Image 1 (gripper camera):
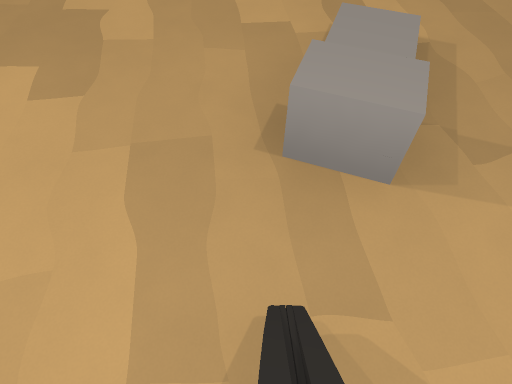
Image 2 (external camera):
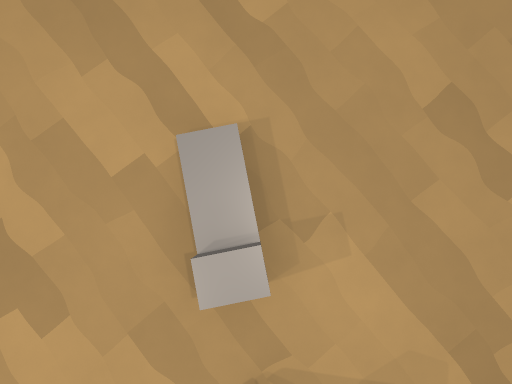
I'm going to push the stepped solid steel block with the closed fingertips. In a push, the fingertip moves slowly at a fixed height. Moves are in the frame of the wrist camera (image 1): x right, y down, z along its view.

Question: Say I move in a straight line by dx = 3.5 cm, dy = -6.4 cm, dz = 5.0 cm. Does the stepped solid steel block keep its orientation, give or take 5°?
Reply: Yes
